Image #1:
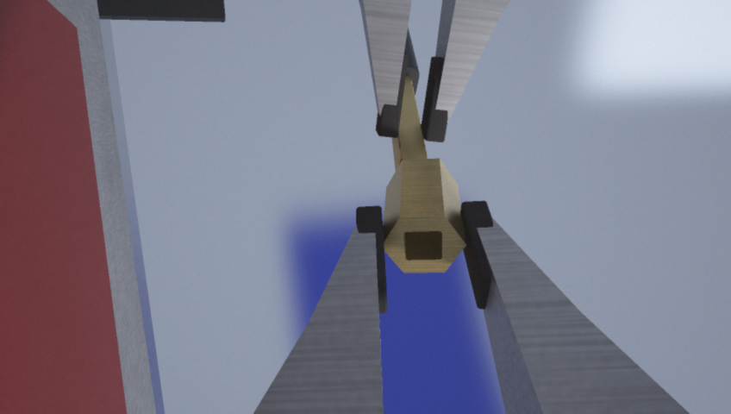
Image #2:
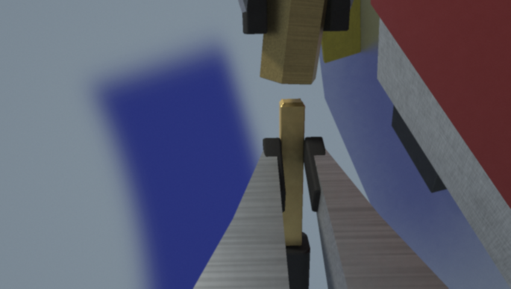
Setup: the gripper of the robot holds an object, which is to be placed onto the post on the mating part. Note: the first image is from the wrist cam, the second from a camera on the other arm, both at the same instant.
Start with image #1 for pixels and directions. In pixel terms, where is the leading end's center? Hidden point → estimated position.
(421,185)

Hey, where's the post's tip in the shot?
(412,173)

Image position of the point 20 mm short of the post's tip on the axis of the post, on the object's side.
(418,212)

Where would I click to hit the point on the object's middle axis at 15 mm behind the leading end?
(422,213)

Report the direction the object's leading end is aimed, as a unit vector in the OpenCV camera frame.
[0.09, -0.59, 0.80]

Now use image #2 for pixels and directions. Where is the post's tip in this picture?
(291,100)

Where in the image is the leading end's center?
(288,78)

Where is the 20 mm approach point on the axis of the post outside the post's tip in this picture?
(292,48)

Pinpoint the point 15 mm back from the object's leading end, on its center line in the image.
(293,37)

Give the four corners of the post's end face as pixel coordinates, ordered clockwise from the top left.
(281,98), (300,98), (303,102), (282,103)

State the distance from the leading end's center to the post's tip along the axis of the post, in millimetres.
9 mm

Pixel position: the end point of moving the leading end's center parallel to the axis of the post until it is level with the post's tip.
(288,101)

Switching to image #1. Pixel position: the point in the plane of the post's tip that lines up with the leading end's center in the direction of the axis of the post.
(418,168)

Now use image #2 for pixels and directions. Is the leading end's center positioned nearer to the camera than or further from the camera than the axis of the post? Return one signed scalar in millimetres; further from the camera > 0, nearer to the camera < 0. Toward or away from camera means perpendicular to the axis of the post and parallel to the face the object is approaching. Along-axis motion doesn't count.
-2

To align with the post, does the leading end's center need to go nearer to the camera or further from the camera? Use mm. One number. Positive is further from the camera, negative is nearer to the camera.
2

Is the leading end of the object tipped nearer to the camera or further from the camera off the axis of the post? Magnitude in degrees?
further, 3°

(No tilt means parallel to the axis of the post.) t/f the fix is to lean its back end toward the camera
false

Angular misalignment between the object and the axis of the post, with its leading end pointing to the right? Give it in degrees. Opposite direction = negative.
-7

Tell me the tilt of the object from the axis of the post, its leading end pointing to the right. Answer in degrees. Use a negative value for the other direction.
-7

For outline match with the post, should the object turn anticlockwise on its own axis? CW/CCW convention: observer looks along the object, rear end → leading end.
no
